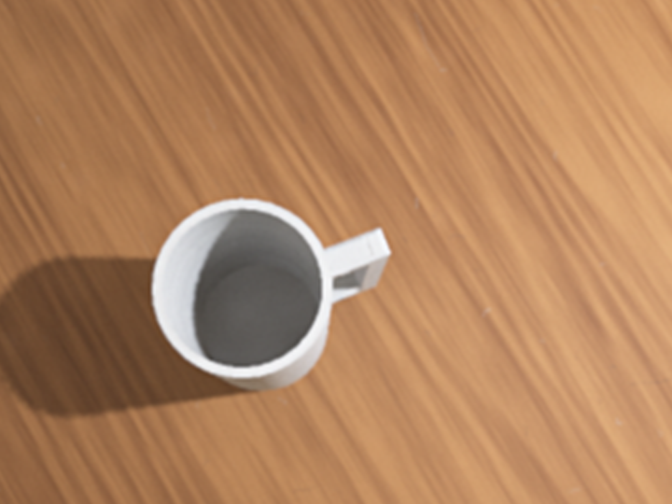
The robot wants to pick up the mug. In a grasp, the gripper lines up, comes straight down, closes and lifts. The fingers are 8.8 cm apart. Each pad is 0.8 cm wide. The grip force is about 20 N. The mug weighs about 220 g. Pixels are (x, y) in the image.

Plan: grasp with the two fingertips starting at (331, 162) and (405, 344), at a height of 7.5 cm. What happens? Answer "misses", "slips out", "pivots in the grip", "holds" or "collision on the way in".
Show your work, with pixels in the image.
Way in: clear.
The fingers overlap it by 1.2 cm from their tips.
Width at the pads: 1.1 cm
Once gripped, the pads press on it head-on.
Weight: about 220 g
Center of mass: (267, 307), 5.0 cm horizontally from the middle of where it's gripped
The pads can hold that.
Answer: holds
